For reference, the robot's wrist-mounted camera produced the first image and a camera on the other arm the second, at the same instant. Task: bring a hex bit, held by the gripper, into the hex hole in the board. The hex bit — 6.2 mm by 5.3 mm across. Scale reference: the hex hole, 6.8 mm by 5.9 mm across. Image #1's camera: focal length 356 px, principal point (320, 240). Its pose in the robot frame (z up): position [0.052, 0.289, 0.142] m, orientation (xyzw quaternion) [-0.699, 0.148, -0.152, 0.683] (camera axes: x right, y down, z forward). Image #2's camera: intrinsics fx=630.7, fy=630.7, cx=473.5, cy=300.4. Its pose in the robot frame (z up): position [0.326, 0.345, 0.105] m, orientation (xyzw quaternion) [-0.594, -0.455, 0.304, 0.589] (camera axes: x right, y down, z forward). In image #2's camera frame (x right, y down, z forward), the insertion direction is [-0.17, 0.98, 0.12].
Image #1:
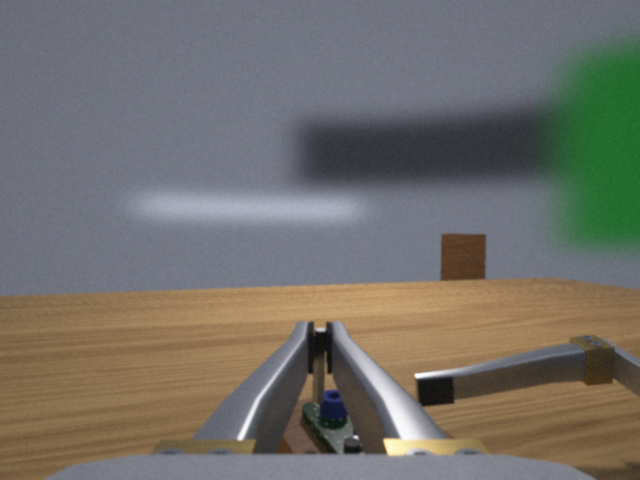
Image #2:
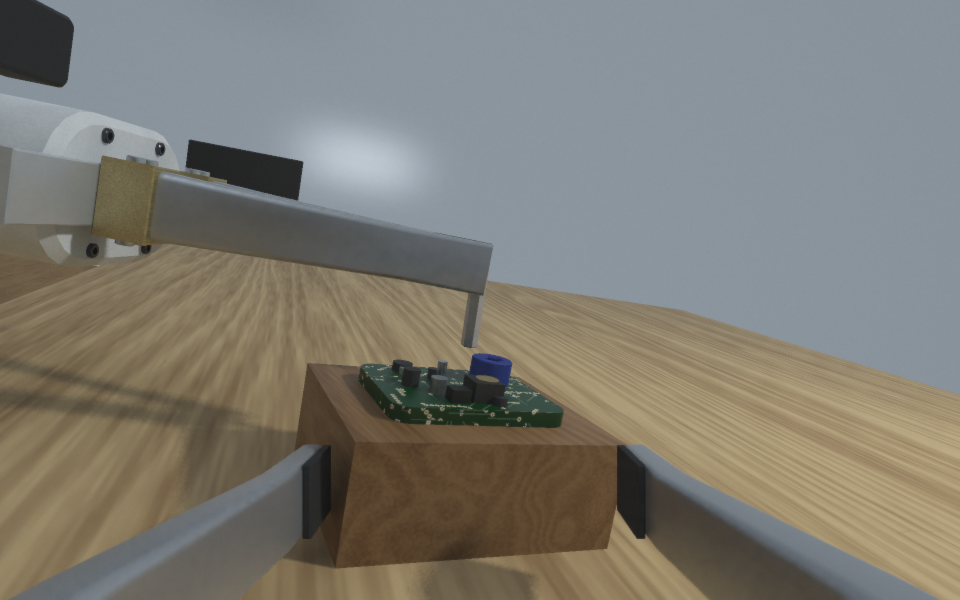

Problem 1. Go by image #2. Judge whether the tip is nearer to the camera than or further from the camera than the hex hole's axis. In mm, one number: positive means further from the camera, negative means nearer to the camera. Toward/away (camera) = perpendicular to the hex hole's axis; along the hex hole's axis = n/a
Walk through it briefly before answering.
Image #2: tip at (468, 346), hex hole at (492, 358)
Image #1: tip at (318, 401), hex hole at (334, 395)
Let g be the gap along the axis, d the offset away from image #2's camera, and s the offset to the right in image #2
s ≈ -9.1 mm
In image #2 it looks 2.7 mm out along the axis: 0.98 g + 0.2 d = 2.7
In image #1 it looks -7.7 mm across the axis (right is positive): -1.0 d - 0.01 s = -7.7
Solving: g = 1.2 mm, d = 7.8 mm
So: +7.8
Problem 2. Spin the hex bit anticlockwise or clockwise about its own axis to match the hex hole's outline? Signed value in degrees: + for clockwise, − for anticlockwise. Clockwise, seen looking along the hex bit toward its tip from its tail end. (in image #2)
-3
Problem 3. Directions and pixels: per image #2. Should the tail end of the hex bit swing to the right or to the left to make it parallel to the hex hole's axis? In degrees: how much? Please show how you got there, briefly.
Tip at (468, 346)
10 mm back along its center line: (472, 319)
If it were straight, that would be at (473, 319)
The difference has a component of 0.7 px to the left
At about 2.76 px/mm, that's 0.7 / 2.76 = 0.3 mm
Its tail end leans asin(0.3 / 10) = 2° that way, so its tip points to the right
So: Right, 2 deg
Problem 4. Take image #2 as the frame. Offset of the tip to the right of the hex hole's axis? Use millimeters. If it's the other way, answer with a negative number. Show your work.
Tip at (468, 346), hex hole at (492, 358)
Gap along the axis ≈ 1.2 mm
Pushed straight in, it lands at (468, 349)
Its miss has a component of 25.5 px to the left
Scale that way ≈ 2.79 px/mm
Offset = 25.5 / 2.79 = 9.1 mm
So: -9.1
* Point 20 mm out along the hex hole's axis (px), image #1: (334, 356)
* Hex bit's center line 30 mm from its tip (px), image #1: (320, 339)
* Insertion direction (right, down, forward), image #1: [-0.01, 1.00, 0.02]
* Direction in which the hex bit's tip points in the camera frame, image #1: [-0.03, 1.00, 0.05]
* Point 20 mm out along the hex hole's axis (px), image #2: (502, 302)
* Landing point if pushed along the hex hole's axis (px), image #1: (318, 403)
